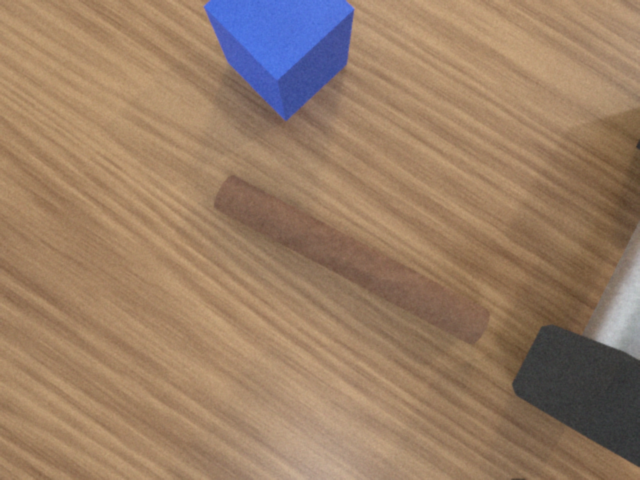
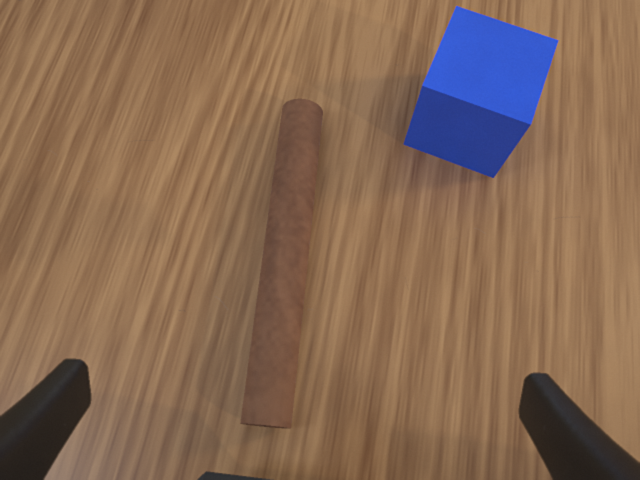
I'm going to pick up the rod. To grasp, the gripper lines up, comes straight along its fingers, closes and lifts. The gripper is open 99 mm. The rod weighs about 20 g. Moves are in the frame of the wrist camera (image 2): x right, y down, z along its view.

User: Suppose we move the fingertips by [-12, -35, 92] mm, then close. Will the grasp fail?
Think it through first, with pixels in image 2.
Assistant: Open fingertips: [158, 234] and [407, 243]
Their height above the table: 10 mm
Way in: clear.
The fingers overlap it by 16 mm from their tips.
Width at the pads: 17 mm
Once gripped, the pads press on it about 5° from head-on.
Weight: about 20 g
Center of mass: [286, 251]
The pads can hold that.
Answer: No.

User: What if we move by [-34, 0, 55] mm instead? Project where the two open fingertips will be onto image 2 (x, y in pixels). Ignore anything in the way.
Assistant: [58, 338] and [358, 348]

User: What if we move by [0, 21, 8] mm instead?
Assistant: [103, 460] and [509, 471]

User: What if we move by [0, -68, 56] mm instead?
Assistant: [161, 133] and [459, 144]

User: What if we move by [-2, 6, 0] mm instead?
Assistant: [82, 407] and [513, 419]

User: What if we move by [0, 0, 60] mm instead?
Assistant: [164, 336] and [456, 345]

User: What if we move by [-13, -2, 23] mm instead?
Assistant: [76, 352] and [440, 363]
